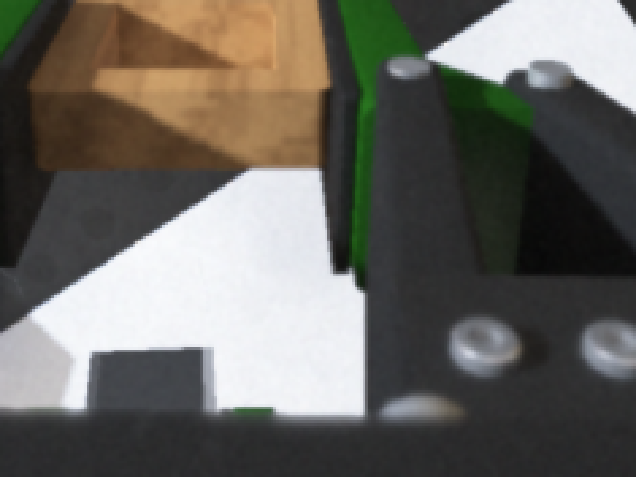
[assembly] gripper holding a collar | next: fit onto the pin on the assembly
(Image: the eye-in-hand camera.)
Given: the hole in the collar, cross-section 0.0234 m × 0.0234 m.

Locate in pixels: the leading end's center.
[191, 105]

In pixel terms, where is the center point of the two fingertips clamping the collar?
[195, 60]

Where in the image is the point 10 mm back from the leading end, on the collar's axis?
[189, 39]

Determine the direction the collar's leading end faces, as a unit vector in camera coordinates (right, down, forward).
[0.01, 0.94, 0.35]

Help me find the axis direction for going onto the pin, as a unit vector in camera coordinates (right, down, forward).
[-0.02, 0.91, 0.41]

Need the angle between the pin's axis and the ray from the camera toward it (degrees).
44.0°

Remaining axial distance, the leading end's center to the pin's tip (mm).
53 mm

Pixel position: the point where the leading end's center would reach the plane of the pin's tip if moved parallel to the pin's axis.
[192, 387]

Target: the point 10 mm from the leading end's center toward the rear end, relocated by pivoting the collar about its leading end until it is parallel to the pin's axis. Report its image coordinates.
[191, 41]

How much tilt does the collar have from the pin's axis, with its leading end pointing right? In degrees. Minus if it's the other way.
+1.7

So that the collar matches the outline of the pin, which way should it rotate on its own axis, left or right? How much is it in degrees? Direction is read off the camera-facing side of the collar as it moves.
right, 5.1°

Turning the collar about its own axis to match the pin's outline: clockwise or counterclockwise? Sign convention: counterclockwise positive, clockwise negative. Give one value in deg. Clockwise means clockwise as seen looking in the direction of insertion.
+5.1

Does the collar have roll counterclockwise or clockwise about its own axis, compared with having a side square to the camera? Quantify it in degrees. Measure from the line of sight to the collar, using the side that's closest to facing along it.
clockwise, 5.1°

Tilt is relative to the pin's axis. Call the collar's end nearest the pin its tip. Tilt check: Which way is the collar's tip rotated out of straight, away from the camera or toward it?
The tip is rotated 4.1° toward the camera.
